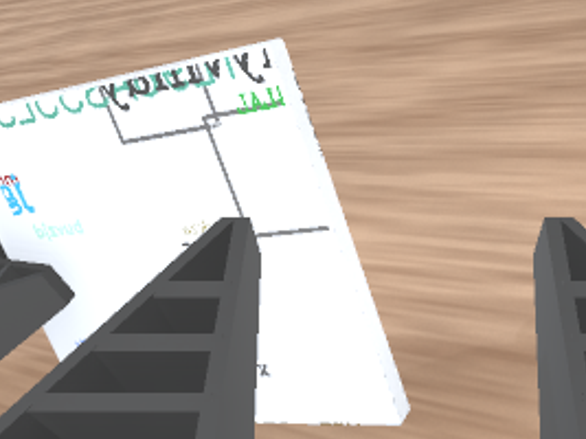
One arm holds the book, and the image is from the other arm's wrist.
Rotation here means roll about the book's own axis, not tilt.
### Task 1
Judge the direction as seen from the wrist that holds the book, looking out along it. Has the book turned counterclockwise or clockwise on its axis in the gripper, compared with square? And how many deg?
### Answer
17° counterclockwise
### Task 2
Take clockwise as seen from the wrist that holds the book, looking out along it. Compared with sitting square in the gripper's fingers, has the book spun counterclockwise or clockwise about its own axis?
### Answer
counterclockwise
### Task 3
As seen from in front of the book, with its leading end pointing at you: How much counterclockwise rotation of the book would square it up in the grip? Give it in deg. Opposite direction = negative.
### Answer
17
